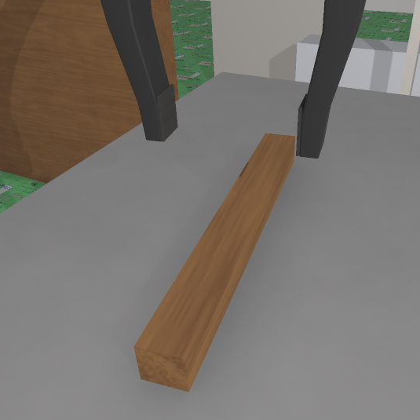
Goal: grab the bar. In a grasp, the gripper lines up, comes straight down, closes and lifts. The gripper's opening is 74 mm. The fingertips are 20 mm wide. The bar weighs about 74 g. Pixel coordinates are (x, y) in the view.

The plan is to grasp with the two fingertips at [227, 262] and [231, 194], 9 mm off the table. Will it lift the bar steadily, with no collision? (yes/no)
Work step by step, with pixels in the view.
Way in: a finger hits the bar at [241, 245].
Answer: no
